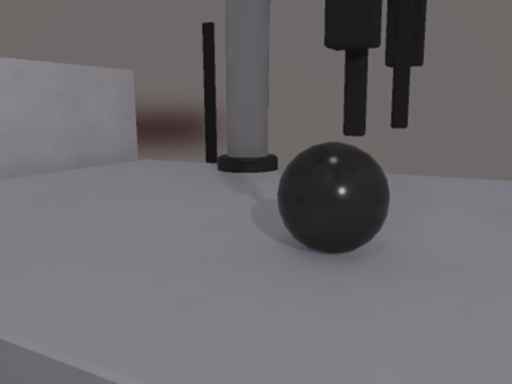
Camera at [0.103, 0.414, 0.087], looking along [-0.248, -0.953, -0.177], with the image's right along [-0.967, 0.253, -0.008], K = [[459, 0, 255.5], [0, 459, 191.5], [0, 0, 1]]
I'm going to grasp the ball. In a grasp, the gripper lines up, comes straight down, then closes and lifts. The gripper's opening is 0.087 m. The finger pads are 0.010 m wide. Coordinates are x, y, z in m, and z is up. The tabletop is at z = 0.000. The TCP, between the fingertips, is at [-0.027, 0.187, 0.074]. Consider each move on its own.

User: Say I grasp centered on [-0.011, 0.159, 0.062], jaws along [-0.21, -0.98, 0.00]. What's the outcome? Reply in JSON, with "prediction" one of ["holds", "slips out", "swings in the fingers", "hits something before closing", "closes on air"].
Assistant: {"prediction": "slips out"}

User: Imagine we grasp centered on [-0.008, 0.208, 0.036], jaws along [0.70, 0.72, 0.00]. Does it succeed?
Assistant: No

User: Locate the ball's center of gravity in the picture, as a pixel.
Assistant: [332, 197]

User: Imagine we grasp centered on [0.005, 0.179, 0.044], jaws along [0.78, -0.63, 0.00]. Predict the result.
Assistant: It slips out as the fingers close.

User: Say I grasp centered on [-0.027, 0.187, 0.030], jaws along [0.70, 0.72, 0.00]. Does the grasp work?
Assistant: No.

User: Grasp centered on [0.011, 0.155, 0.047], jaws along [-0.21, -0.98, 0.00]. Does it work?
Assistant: No.

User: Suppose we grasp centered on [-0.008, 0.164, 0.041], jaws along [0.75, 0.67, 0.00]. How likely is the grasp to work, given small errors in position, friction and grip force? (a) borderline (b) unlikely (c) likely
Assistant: c

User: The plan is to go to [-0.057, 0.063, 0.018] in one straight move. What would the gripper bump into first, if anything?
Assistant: The ball
